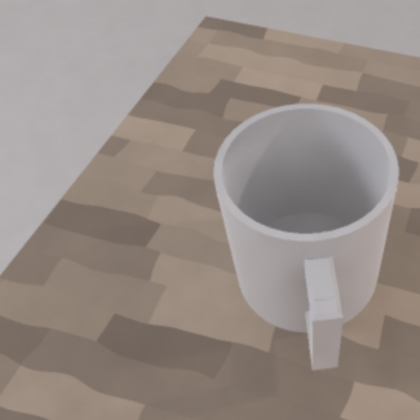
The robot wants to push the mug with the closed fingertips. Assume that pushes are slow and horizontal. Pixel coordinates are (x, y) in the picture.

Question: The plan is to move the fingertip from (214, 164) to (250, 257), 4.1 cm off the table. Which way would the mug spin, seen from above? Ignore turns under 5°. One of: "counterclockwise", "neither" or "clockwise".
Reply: counterclockwise
